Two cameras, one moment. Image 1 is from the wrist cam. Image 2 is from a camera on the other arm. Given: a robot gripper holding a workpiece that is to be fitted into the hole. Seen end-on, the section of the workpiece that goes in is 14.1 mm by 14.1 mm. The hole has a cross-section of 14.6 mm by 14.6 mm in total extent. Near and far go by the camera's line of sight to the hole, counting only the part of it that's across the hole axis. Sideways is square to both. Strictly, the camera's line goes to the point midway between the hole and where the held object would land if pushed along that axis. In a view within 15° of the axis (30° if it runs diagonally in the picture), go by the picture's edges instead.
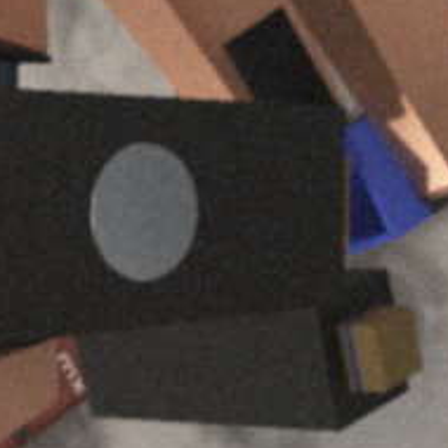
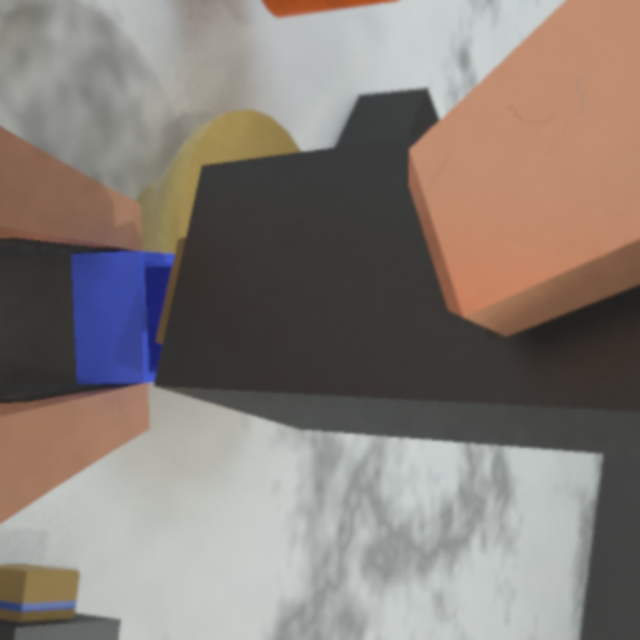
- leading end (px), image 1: (313, 201)
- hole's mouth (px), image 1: (329, 200)
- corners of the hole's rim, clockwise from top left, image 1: (273, 169), (345, 139), (387, 232), (314, 258)
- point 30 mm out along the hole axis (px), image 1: (200, 274)
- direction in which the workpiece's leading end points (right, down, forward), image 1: [0.62, -0.05, 0.78]
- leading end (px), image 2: (204, 305)
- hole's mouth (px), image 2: (176, 316)
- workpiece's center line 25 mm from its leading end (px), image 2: (346, 303)
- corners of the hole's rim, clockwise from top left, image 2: (144, 261), (201, 264), (205, 366), (149, 373)
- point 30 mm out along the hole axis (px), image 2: (381, 311)
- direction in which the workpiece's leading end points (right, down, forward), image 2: [-0.81, -0.03, 0.59]
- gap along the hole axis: 5.1 mm
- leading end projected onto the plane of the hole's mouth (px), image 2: (171, 306)
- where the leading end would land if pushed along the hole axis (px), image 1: (333, 190)
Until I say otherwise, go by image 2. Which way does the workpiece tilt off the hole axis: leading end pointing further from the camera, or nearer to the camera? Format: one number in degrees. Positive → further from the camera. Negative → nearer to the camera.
18
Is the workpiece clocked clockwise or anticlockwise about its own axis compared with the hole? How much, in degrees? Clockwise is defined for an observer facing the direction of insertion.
18 degrees clockwise
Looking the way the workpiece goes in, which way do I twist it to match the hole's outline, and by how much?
Counterclockwise, 18°
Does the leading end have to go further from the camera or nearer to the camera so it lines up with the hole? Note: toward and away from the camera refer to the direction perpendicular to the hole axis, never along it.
further
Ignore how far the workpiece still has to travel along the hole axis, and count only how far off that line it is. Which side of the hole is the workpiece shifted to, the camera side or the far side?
The camera side, 1.2 mm.
